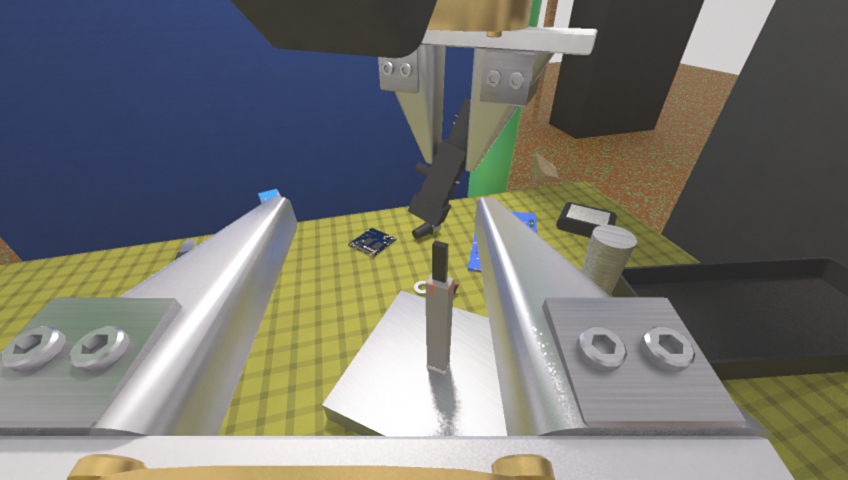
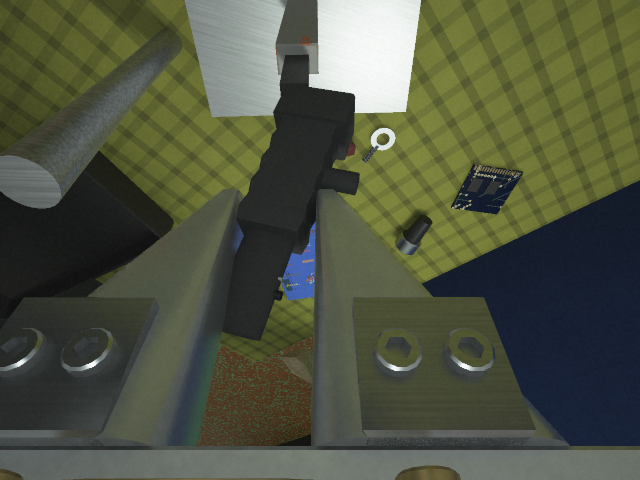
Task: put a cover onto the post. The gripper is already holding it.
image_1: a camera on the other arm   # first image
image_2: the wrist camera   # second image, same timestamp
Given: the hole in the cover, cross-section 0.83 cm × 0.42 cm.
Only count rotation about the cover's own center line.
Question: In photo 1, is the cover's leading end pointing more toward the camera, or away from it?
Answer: away
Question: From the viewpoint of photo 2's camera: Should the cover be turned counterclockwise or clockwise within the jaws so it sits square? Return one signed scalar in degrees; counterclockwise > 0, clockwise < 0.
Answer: -3
